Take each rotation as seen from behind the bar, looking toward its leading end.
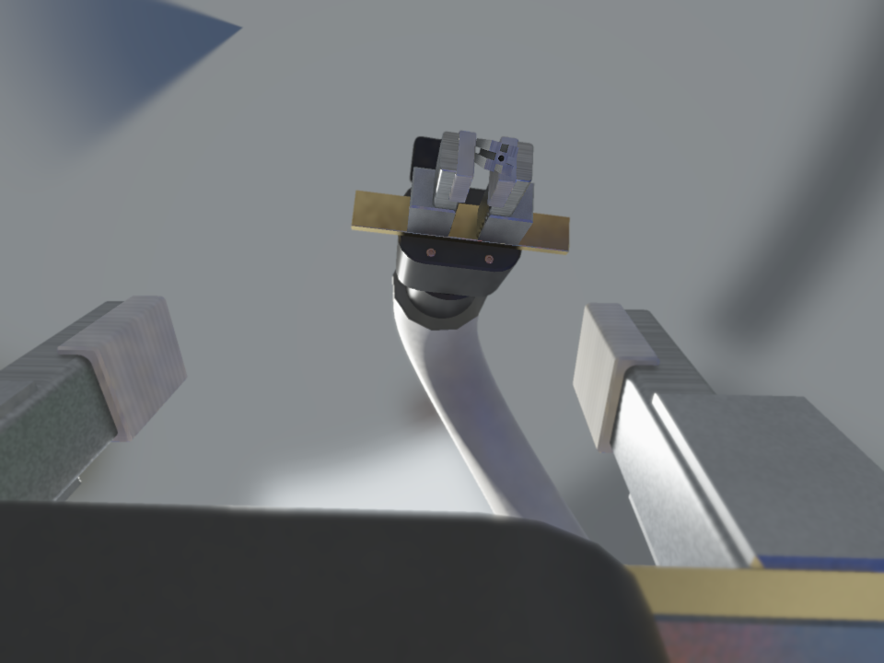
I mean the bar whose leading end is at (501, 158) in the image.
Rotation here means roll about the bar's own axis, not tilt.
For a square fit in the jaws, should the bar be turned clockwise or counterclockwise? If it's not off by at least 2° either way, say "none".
Clockwise
